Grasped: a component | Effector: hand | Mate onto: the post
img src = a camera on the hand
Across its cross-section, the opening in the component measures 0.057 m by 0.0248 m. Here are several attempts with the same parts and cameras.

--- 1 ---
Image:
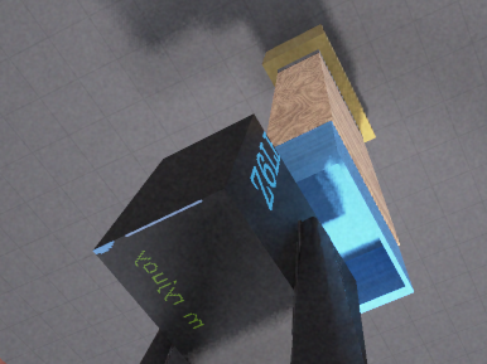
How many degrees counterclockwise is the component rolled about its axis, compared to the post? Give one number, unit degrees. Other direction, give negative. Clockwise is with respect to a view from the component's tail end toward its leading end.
1
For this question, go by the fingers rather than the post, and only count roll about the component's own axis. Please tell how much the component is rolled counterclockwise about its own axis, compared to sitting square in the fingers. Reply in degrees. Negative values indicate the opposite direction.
-3
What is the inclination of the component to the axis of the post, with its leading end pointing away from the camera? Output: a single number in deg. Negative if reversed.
1
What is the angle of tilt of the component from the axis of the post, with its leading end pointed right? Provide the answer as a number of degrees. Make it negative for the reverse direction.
2

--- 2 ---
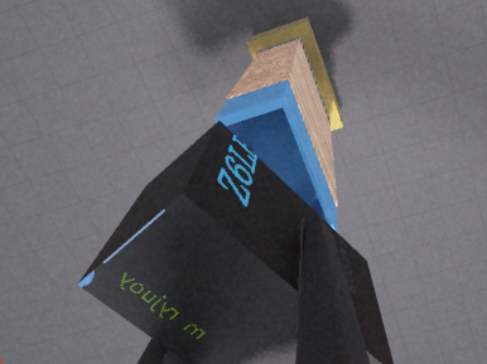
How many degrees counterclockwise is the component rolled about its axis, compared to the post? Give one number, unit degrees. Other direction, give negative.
23
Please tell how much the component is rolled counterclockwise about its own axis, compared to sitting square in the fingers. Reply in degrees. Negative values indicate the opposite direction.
11
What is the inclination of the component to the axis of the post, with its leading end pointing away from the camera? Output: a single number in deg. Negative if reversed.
1
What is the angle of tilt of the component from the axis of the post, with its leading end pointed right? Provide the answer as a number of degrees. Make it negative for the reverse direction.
-3

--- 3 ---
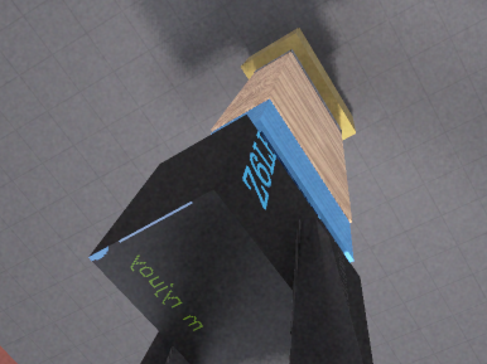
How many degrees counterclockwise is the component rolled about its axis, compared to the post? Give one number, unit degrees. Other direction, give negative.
0
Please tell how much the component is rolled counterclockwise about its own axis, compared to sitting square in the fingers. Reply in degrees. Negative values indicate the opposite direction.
0
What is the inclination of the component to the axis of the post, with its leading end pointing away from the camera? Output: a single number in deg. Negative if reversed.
-2
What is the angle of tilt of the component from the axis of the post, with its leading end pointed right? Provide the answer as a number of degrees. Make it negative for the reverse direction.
-2

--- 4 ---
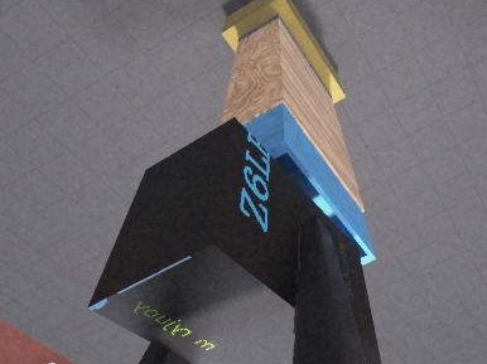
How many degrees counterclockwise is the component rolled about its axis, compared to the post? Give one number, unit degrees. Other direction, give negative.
2
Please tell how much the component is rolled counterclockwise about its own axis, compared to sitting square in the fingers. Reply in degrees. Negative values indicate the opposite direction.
3
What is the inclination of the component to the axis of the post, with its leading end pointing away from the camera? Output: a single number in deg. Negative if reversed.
-4
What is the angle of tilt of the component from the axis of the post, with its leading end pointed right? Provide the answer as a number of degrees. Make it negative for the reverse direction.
1

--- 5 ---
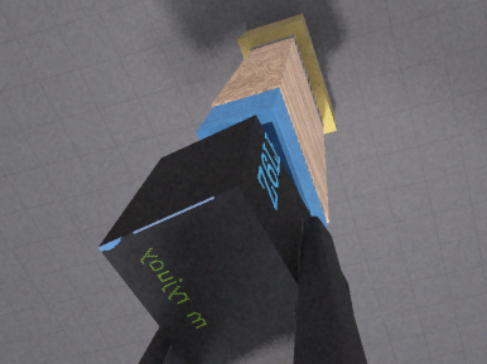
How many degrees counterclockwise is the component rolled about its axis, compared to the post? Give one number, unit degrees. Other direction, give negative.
7
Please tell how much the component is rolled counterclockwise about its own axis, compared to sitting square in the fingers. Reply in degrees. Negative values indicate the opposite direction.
-6
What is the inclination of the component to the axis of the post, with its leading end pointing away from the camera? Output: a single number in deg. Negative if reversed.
2
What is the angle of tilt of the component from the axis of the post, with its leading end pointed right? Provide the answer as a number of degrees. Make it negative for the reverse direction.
-3
